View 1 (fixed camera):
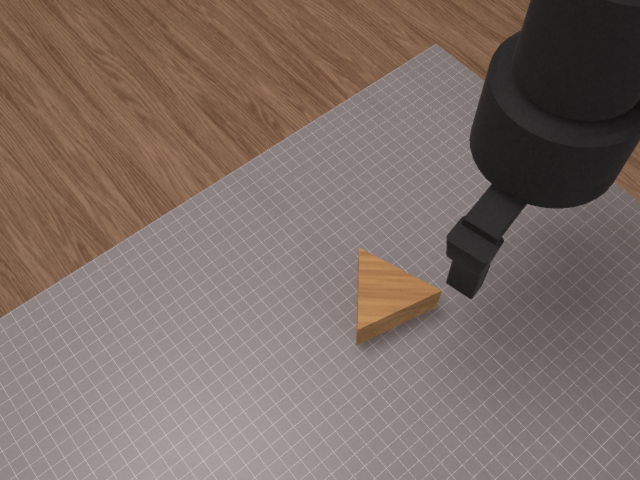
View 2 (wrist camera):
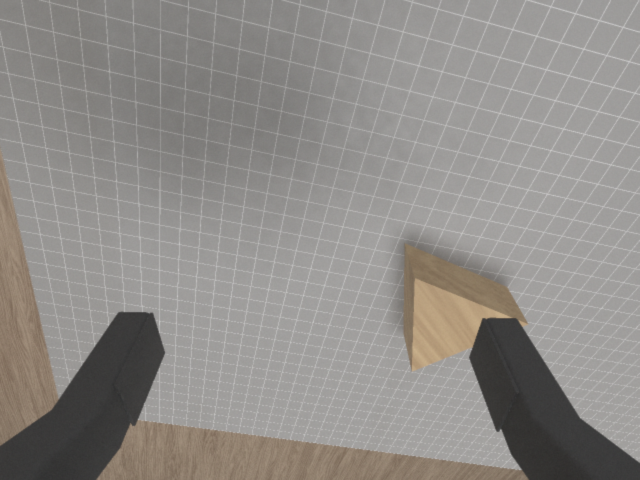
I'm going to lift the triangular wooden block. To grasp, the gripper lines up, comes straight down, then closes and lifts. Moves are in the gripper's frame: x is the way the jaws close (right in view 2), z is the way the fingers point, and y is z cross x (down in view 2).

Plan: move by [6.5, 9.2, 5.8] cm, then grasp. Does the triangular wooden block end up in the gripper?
No.

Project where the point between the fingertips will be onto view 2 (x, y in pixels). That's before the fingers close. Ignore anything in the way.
[436, 373]

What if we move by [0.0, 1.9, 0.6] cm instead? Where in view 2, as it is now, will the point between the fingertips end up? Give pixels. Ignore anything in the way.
[317, 362]

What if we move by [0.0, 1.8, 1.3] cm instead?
[317, 342]
